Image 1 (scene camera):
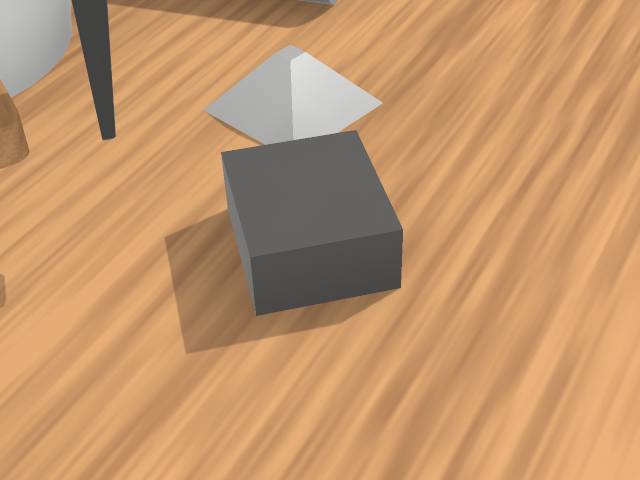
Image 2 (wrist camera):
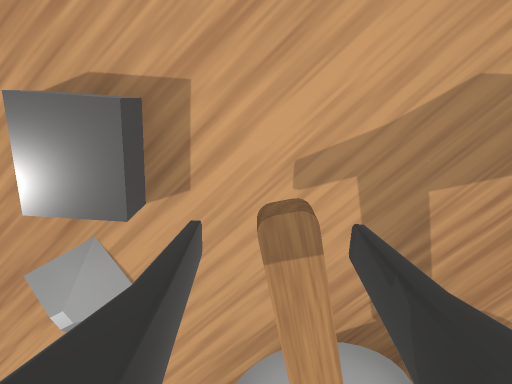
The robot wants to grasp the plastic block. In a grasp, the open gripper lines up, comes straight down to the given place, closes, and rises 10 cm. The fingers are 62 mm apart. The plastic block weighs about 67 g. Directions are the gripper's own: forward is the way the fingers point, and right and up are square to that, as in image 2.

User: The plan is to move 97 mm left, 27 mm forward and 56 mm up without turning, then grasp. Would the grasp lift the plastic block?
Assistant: Yes

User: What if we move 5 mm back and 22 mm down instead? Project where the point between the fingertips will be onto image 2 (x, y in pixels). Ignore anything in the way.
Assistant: (274, 290)

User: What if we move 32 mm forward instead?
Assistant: (272, 212)

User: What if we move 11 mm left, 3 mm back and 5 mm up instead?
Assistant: (251, 231)

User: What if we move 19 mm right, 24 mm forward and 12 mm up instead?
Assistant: (313, 195)

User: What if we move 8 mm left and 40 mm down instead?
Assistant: (254, 318)

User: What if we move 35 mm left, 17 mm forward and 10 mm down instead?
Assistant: (200, 239)
